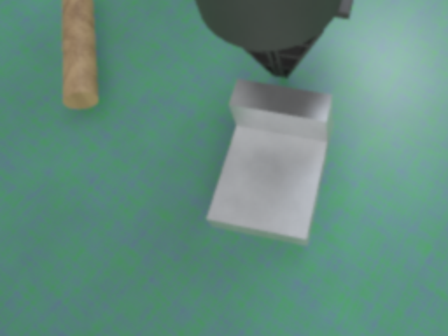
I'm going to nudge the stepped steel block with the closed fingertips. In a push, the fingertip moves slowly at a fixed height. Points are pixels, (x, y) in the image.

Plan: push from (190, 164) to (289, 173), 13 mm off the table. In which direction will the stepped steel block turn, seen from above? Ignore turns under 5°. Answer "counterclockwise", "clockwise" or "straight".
counterclockwise

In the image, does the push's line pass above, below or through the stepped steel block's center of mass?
Below it

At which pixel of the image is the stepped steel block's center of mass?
(277, 151)

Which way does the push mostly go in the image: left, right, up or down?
right
